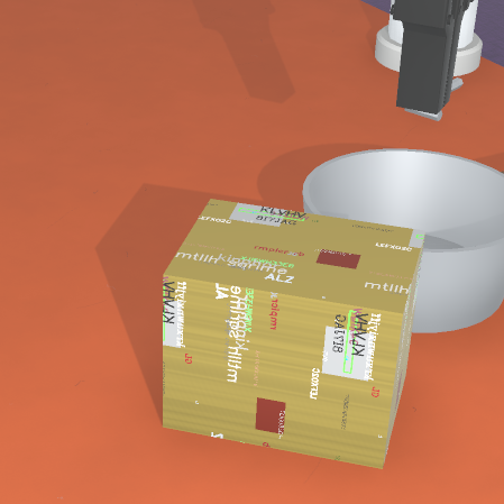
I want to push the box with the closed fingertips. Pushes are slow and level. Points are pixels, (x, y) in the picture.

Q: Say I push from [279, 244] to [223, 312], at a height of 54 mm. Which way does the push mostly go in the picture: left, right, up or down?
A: down

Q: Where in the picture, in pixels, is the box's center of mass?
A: [293, 329]

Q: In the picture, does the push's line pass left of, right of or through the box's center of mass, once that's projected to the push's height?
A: Left of it

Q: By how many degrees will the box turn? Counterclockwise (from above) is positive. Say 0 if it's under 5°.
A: 49
